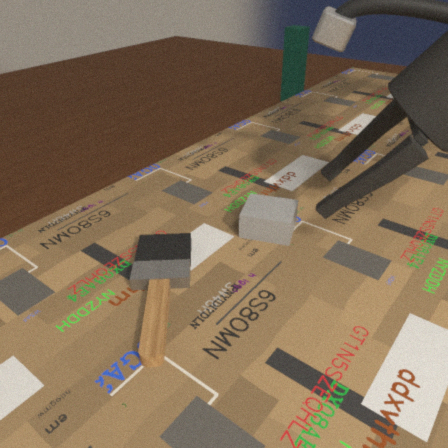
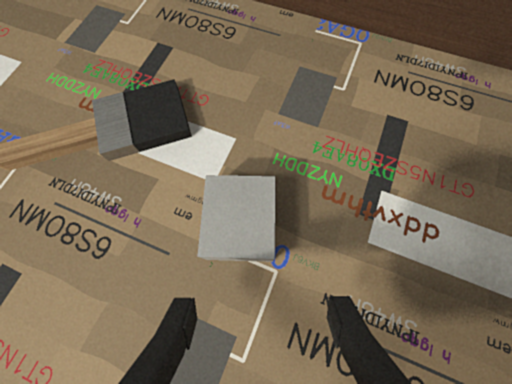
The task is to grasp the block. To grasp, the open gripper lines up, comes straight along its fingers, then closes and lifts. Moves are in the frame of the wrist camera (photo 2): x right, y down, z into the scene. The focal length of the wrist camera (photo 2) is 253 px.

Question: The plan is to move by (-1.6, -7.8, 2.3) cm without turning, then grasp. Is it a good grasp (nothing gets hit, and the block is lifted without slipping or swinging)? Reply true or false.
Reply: false
